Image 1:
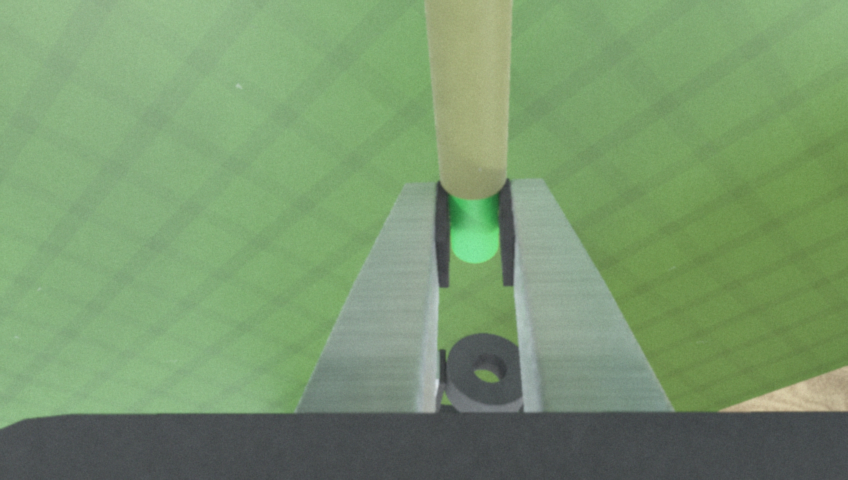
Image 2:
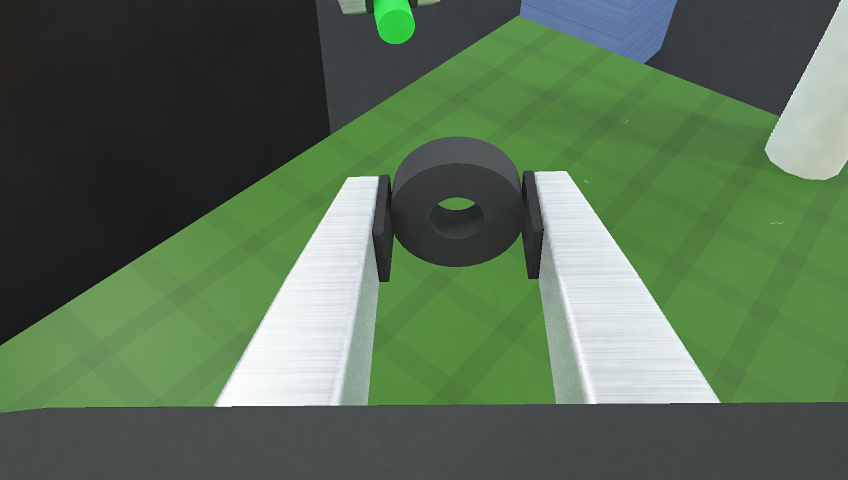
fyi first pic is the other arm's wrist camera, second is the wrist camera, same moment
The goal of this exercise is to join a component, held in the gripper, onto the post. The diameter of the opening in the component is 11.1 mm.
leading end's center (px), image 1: (489, 367)
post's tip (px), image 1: (474, 244)
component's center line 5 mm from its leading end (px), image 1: (486, 376)
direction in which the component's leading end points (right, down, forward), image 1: [0.11, -0.71, -0.69]
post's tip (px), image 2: (396, 27)
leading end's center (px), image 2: (456, 190)
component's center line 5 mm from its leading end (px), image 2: (456, 204)
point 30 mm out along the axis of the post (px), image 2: (413, 89)
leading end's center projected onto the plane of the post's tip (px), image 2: (409, 30)
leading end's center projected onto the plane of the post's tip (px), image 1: (490, 239)

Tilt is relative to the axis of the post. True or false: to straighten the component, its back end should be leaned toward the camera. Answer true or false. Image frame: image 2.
false

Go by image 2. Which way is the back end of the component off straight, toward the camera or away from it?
Toward the camera, by 10°.

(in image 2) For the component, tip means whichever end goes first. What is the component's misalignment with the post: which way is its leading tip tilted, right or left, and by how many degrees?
Right, 9 degrees

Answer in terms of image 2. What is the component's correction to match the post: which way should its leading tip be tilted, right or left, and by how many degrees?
Left, 9 degrees

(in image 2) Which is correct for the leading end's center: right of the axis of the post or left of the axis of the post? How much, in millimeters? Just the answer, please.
3.3 mm right

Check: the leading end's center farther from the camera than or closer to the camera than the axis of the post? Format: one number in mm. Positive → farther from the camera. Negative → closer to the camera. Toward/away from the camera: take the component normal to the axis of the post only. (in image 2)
2.0

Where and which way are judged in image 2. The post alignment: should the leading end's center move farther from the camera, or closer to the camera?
closer

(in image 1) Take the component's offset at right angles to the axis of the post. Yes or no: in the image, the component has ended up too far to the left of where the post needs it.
No

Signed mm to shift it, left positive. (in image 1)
3.6 mm

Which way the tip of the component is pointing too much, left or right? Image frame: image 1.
It points too much to the right.

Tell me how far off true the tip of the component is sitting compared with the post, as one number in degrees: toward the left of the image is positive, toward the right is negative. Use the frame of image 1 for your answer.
-11°
